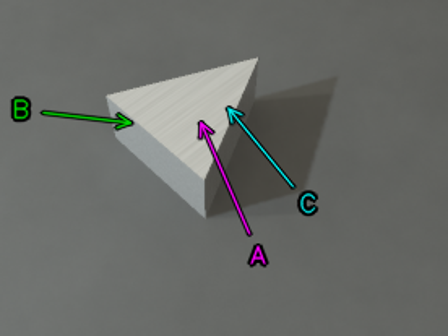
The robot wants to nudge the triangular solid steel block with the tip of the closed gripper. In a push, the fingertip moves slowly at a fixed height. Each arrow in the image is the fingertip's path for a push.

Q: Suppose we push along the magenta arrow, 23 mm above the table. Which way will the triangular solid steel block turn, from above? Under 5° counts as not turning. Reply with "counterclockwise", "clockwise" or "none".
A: clockwise
